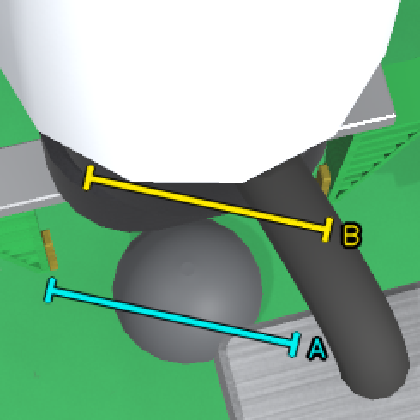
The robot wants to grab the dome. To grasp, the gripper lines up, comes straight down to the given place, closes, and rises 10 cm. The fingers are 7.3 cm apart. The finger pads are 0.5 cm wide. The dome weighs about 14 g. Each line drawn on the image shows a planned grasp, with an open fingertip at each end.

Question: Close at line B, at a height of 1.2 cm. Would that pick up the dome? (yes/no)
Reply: no
